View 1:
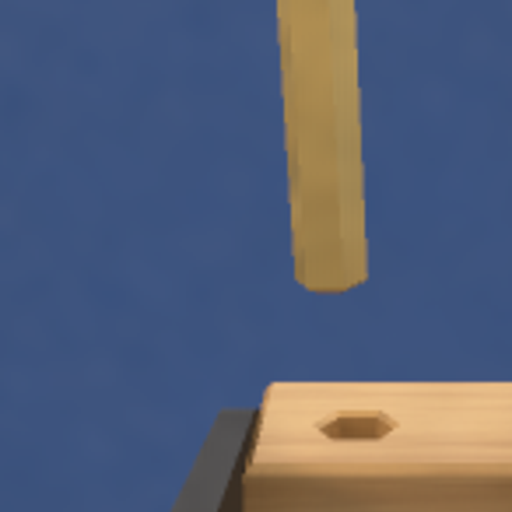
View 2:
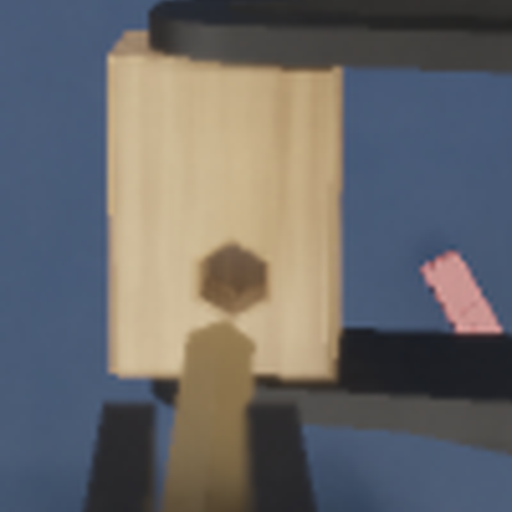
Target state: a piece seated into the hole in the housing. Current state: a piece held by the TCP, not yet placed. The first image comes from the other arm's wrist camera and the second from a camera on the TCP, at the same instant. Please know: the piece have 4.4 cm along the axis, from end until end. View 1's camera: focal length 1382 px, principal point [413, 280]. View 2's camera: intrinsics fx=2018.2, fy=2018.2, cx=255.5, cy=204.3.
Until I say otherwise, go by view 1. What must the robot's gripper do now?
Tilt the piece's back end 3° to the far side, pivoting on its leading end. Turn it 7° counterclockwise, as seen from its back end. Move the piece 2.4 mm right. Then push it straight in.
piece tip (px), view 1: [331, 282]
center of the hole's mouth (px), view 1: [356, 424]
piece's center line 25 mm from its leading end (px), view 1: [317, 38]
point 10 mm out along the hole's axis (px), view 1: [355, 335]
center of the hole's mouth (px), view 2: [232, 281]
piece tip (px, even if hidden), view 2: [219, 353]
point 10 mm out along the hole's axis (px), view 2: [223, 311]
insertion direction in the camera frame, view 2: [0.07, -0.26, 0.96]
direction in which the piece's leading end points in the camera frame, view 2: [0.02, -0.29, 0.96]
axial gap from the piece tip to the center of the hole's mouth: 15.8 mm
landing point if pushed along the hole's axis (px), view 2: [233, 303]
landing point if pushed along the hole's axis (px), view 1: [334, 424]

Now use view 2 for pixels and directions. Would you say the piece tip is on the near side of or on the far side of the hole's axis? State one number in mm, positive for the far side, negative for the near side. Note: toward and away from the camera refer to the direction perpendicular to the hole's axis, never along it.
2.3

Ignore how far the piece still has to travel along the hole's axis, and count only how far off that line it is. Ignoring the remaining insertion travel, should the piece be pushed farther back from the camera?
No.
